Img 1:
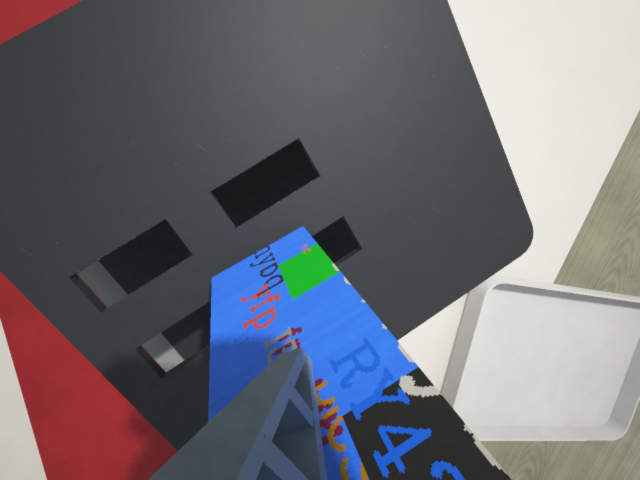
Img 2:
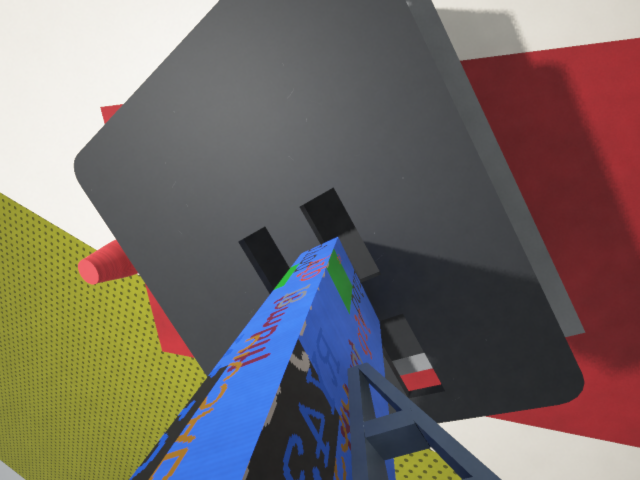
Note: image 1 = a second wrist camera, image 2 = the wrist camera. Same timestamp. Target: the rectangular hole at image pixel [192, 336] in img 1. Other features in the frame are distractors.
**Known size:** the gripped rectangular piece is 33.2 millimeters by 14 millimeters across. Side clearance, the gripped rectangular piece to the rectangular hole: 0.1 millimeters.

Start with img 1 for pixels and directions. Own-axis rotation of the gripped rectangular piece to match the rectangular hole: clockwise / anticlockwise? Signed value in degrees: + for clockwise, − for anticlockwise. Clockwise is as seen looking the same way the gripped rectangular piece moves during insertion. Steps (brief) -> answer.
Across its tip, its midline runs from (227,289) to (307,243)
Matched to the rectangular hole, that would run from (228,291) to (306,241)
So it's rolled about 3° clockwise
Answer: -3
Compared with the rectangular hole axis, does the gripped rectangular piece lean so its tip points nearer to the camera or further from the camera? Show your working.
Tip at (268,266)
50 mm back along its center line: (308,379)
If it were straight, that would be at (279,342)
The difference has a component of 36.8 px further from the camera
At about 5.11 px/mm, that's 36.8 / 5.11 = 7.2 mm
Its tail end leans asin(7.2 / 50) = 8° that way, so its tip points nearer to the camera
Answer: Nearer
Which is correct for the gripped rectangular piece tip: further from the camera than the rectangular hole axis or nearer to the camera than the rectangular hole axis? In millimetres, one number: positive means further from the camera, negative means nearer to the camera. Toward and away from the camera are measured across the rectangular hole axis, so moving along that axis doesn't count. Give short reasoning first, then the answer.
Img 1: tip at (268,266), rectangular hole at (192,336)
Img 2: tip at (340,286), rectangular hole at (405,357)
Let g be the gap along the axis, d the offset away from img 1's camera, and s the offset to the right in img 1
s ≈ 19.7 mm
In img 1 it looks -27.2 mm out along the axis: 0.49 g + 0.86 d - 0.15 s = -27.2
In img 2 it looks -23.6 mm across the axis (right is positive): 0.97 d + 0.25 s = -23.6
Solving: g = 2.1 mm, d = -29.4 mm
Answer: -29.4
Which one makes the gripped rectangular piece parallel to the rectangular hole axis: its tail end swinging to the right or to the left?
Left
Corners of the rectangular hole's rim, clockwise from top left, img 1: (134,349), (222,293), (246,324), (162,379)
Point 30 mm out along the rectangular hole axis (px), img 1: (167,396)
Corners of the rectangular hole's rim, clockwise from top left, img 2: (366,325), (402,313), (445,391), (408,398)
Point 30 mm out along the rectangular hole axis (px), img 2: (399,430)
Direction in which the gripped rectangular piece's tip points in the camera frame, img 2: [0.14, -0.22, 0.97]
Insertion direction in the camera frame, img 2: [0.31, -0.31, 0.90]
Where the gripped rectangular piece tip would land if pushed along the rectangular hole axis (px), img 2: (342,283)
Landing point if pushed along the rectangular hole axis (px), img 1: (267,264)
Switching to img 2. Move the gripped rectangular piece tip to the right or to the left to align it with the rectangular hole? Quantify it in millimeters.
28.1 mm right
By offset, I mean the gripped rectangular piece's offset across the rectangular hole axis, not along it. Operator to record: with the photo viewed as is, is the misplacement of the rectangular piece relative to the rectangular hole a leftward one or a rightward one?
Leftward
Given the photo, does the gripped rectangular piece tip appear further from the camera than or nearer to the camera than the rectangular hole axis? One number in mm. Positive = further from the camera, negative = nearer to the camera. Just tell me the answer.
-21.7
